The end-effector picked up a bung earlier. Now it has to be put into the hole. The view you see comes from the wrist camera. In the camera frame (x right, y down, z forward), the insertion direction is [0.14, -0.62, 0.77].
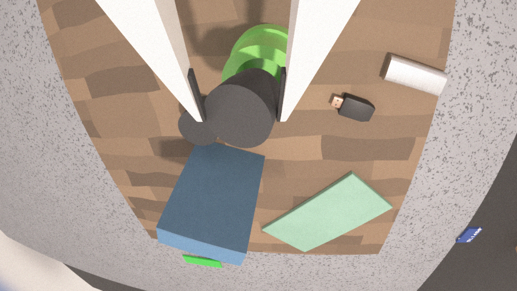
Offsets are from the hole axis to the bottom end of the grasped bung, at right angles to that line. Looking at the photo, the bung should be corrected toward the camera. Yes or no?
No

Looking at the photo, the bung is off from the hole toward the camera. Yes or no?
Yes

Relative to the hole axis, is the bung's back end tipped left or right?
left

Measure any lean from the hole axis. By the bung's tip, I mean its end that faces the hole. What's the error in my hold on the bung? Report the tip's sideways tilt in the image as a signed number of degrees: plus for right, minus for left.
10.4°
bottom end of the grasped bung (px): (256, 91)
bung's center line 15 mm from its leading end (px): (245, 106)
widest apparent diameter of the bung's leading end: 50 px
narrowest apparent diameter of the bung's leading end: 42 px
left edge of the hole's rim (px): (234, 75)
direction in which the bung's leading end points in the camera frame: [0.32, -0.59, 0.74]
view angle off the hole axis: 26.9°
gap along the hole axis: 13.2 mm
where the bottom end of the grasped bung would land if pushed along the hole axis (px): (260, 79)
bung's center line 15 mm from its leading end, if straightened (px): (251, 107)
